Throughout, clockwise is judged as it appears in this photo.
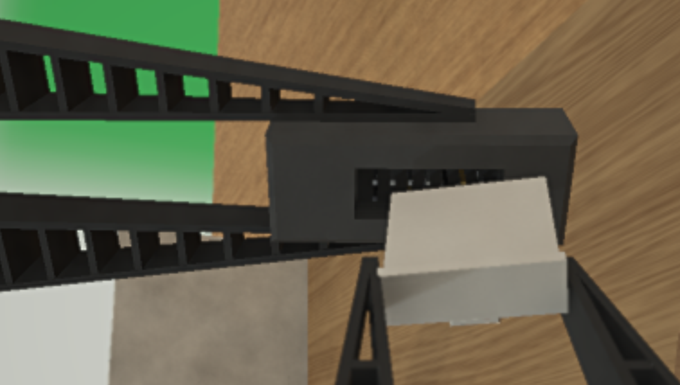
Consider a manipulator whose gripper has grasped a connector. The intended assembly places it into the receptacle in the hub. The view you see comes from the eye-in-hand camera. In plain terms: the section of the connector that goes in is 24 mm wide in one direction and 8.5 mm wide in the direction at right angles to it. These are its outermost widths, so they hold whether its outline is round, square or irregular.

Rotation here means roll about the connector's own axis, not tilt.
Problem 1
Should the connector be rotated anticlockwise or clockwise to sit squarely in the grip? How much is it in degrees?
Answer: 11° clockwise
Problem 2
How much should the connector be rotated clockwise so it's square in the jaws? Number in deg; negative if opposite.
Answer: 11
